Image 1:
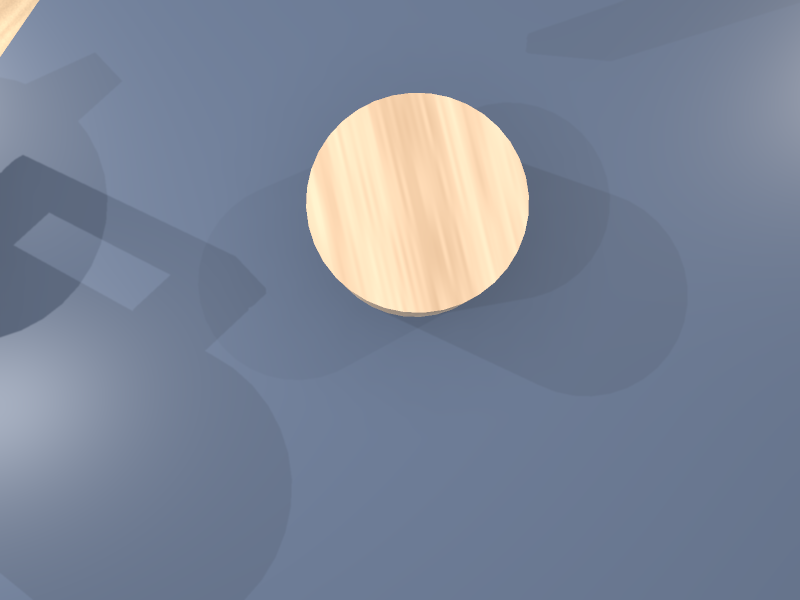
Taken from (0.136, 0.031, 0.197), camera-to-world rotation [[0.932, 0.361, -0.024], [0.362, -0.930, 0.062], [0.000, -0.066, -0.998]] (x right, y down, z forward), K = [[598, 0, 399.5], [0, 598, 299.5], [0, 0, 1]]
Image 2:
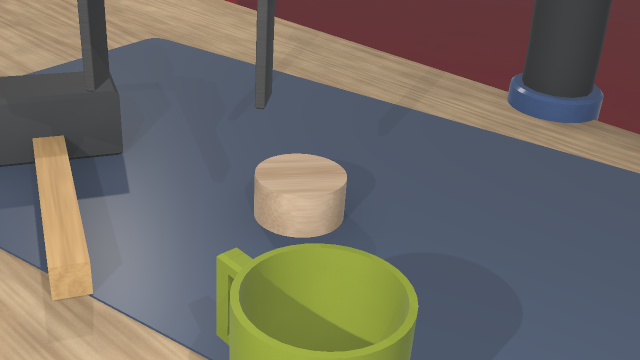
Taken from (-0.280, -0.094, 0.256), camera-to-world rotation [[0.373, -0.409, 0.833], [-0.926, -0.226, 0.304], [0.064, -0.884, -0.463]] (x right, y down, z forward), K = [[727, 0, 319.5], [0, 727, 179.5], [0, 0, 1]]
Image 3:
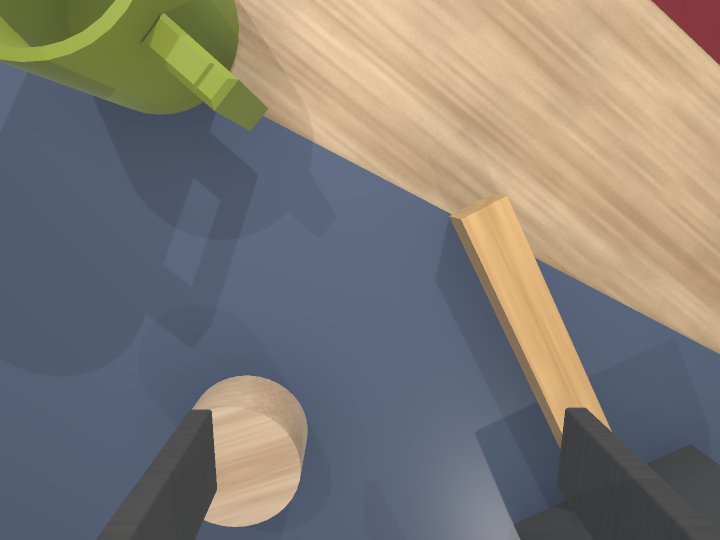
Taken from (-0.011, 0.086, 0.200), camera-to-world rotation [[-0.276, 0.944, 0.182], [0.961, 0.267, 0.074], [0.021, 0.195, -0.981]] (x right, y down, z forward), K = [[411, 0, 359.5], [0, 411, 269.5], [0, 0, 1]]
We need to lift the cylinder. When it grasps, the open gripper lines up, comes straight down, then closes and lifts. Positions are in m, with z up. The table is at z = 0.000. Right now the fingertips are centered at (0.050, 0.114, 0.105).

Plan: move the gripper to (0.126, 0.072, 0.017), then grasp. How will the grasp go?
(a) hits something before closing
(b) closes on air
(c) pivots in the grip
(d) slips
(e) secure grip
e

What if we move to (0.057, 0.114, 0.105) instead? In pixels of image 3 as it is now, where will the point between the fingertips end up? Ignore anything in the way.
(381, 470)

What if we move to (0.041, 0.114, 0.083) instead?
(390, 378)

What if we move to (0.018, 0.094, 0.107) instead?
(349, 316)

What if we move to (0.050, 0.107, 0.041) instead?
(359, 347)
